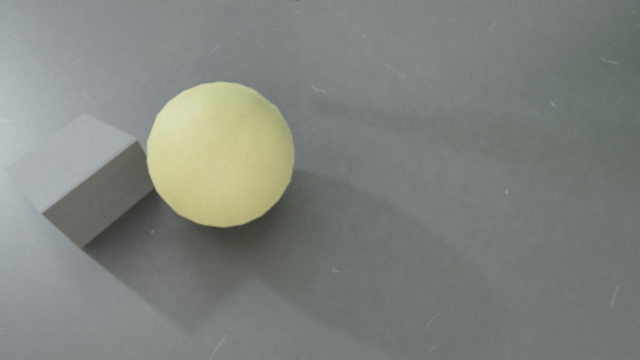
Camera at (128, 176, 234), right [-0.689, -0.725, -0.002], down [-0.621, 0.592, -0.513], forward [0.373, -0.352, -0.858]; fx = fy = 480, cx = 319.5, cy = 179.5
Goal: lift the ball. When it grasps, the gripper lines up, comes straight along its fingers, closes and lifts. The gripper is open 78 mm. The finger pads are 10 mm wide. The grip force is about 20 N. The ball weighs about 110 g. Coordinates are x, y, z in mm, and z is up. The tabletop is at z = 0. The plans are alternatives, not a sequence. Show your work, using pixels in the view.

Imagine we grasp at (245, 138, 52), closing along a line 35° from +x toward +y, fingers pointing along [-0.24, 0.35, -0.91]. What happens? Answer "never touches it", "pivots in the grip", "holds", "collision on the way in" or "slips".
Open fingertips: (118, 160) and (285, 191)
Their height above the table: 52 mm
Way in: clear.
The fingers overlap it by 21 mm from their tips.
They meet a corner or a slope.
That's too steep for friction to hold.
Answer: slips

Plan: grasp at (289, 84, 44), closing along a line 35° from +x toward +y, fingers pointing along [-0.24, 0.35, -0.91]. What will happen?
Open fingertips: (168, 61) and (308, 83)
Their height above the table: 44 mm
Way in: clear.
Between the pads: nothing. They close 12 mm to the side of it.
Answer: The fingers miss it, and close on air.
